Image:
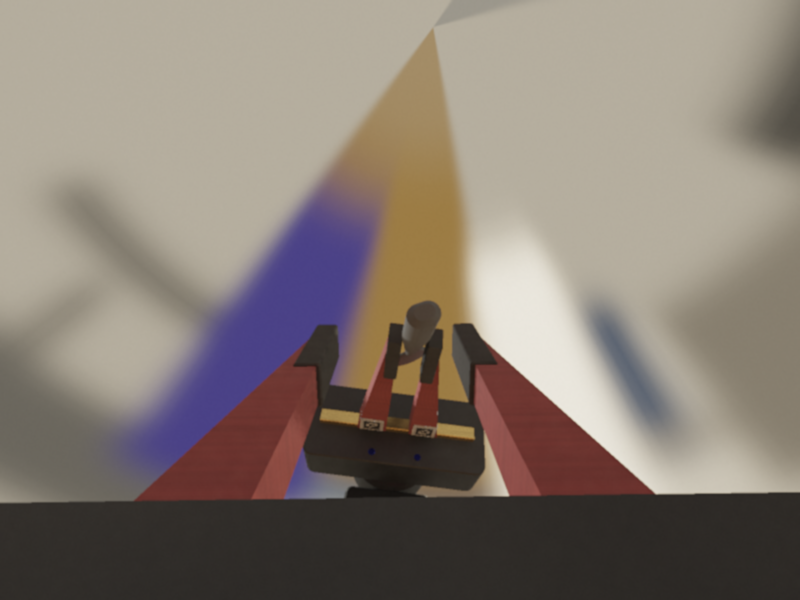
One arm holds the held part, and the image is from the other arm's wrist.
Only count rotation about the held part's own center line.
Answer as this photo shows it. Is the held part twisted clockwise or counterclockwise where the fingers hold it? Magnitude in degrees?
Counterclockwise, 27 deg

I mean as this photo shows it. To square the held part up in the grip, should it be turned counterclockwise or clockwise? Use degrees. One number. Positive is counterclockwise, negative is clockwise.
-27

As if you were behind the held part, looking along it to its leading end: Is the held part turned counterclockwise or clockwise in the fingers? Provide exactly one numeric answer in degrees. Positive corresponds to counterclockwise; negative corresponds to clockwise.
-27

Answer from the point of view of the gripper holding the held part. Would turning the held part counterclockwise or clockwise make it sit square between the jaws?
Counterclockwise
